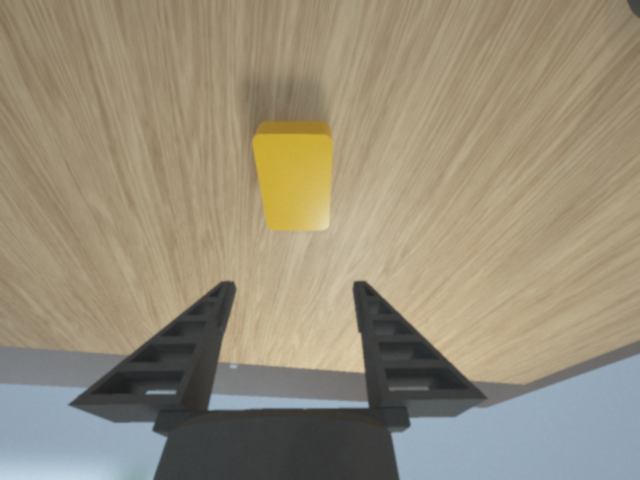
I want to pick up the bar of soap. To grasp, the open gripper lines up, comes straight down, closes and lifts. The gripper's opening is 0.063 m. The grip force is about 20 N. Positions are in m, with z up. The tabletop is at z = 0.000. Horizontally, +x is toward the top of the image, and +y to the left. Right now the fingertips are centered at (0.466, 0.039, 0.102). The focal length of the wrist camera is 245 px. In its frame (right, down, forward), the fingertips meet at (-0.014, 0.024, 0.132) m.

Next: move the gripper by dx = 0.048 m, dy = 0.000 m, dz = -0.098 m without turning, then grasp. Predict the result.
It's held firmly, and lifts cleanly.

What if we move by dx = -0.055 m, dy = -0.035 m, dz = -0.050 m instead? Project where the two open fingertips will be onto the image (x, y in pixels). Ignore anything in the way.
(306, 274) and (380, 274)

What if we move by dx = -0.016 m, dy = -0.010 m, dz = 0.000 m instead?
(259, 301) and (367, 300)
